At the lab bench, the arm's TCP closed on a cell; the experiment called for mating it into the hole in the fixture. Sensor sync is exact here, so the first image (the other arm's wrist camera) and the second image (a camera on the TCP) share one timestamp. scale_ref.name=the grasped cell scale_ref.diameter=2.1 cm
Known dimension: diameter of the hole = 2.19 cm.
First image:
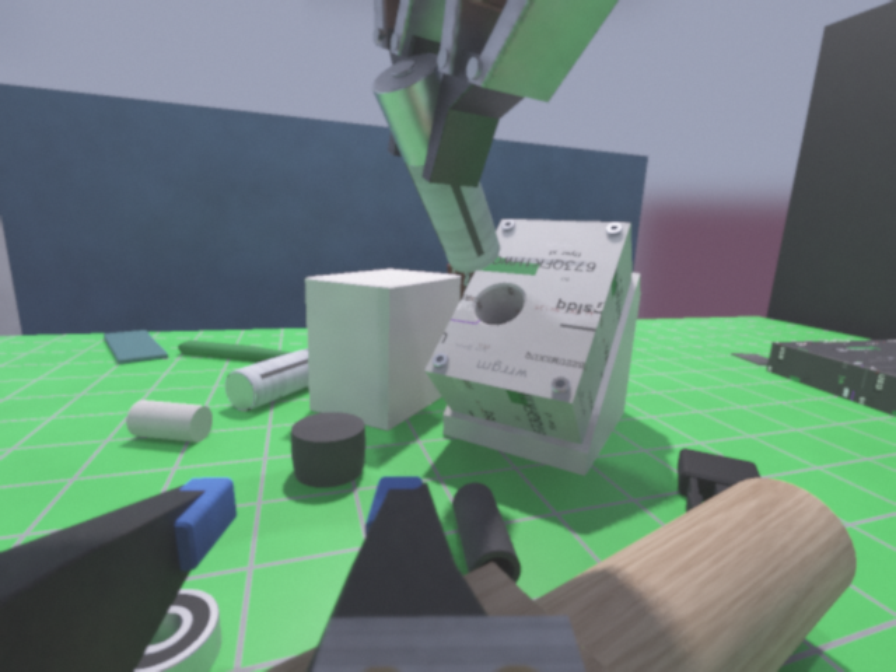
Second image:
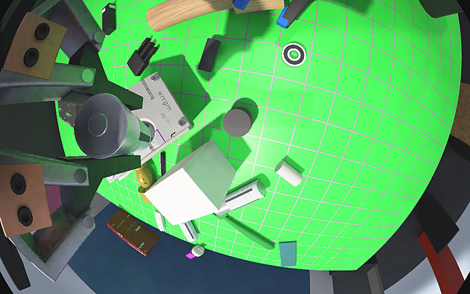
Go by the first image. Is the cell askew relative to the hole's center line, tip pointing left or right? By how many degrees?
0 deg
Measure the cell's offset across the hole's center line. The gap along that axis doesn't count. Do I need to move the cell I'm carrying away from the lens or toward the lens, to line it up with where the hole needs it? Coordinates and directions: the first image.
I need to move it toward the lens.
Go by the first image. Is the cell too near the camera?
No
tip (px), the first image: [474, 253]
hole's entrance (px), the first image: [498, 303]
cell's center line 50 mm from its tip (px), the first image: [429, 137]
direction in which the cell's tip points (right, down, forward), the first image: [0.31, 0.60, 0.74]
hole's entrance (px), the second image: [142, 132]
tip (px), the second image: [137, 137]
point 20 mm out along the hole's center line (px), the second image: [139, 129]
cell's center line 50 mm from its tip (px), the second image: [116, 130]
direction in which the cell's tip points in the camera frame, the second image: [-0.39, 0.00, 0.92]
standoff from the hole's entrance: 25.1 mm
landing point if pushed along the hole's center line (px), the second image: [142, 139]
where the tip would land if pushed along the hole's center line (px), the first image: [490, 295]
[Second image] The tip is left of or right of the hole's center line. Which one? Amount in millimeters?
0.0 mm
